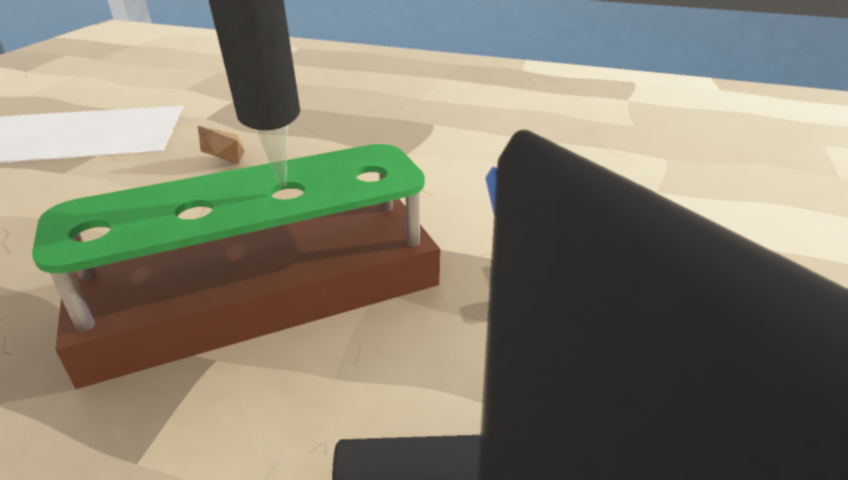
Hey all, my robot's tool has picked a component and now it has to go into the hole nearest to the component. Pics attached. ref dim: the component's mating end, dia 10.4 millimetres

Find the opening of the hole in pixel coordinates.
(287, 190)
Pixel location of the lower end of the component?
(283, 185)
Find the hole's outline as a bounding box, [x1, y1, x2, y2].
[269, 181, 304, 199]
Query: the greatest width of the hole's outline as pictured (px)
36 px
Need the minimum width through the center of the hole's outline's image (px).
17 px
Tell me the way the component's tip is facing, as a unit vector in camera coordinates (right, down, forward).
[-0.02, 0.72, 0.70]
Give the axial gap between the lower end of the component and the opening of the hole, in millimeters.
3.0 mm
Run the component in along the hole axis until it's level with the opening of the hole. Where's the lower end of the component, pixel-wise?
(284, 193)
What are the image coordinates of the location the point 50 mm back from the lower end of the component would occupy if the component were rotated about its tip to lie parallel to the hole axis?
(257, 19)
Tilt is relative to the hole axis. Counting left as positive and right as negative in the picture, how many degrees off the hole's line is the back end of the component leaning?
2°
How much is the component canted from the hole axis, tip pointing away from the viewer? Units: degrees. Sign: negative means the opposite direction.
9
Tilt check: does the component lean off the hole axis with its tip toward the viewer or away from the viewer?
away
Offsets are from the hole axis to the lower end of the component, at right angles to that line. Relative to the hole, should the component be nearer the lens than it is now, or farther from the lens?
Farther
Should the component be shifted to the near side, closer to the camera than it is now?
No
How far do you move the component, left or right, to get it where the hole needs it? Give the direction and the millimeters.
1.0 mm right
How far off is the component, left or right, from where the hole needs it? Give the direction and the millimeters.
1.0 mm left
